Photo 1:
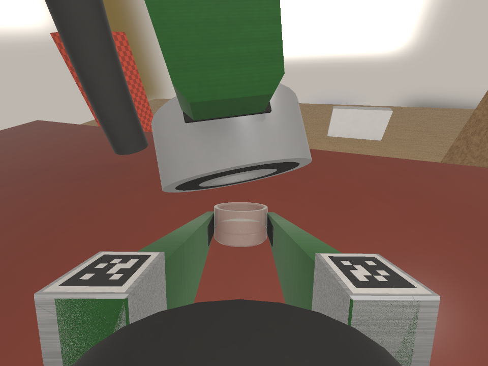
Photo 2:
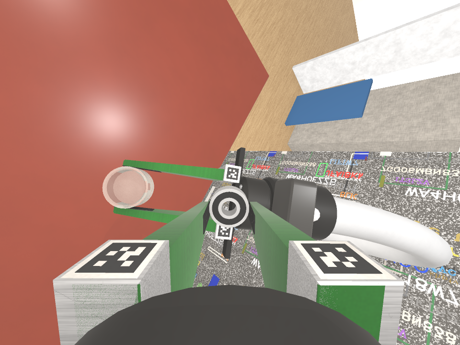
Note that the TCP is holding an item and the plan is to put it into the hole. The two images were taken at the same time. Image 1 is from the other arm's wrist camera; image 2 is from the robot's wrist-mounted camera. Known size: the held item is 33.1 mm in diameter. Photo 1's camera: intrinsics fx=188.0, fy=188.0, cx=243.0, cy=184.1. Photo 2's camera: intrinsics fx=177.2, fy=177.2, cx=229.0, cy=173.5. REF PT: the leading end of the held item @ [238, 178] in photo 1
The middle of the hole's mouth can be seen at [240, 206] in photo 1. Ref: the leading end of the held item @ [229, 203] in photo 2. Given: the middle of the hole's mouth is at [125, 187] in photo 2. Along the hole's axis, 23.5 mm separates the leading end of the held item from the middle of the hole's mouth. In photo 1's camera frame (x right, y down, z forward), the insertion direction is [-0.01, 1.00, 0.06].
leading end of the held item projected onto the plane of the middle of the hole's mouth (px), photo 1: [237, 276]
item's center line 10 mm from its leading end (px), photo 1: [230, 137]
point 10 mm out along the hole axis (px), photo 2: [121, 187]
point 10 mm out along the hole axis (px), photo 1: [241, 193]
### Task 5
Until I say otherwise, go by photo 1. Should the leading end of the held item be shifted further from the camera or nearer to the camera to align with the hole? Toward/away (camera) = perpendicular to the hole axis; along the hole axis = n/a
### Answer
further
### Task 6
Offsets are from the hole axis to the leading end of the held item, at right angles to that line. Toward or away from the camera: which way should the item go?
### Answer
Away from the camera
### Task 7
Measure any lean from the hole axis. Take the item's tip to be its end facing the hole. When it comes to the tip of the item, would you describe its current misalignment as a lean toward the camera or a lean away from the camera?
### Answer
Toward
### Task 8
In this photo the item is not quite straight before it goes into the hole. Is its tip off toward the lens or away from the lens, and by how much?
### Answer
Toward the lens, 8°
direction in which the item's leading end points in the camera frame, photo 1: [0.20, 0.98, -0.07]
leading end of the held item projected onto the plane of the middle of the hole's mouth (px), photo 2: [225, 201]
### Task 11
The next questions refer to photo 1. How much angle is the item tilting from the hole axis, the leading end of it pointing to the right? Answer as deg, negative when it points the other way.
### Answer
12
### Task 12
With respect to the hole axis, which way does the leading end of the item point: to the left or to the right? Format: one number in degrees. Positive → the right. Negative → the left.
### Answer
12
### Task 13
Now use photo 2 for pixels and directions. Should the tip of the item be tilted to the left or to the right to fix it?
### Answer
The tip should be tilted to the left.
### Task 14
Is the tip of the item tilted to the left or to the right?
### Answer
The tip is tilted to the right.
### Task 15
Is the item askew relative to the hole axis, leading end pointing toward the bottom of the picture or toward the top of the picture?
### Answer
up
